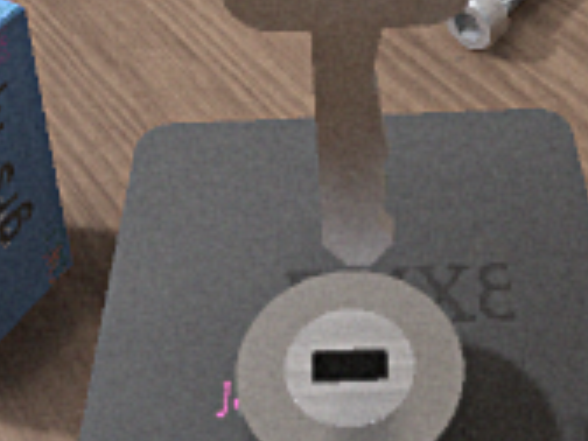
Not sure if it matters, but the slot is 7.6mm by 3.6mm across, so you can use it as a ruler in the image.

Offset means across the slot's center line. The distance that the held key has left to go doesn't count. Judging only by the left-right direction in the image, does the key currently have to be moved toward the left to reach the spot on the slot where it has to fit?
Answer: Yes
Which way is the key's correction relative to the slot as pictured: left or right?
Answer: Left
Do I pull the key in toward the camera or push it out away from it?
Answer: Pull it in toward the camera, 3.7 mm.
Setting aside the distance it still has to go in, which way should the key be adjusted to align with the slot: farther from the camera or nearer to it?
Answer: Nearer
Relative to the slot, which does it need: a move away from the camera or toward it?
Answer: toward
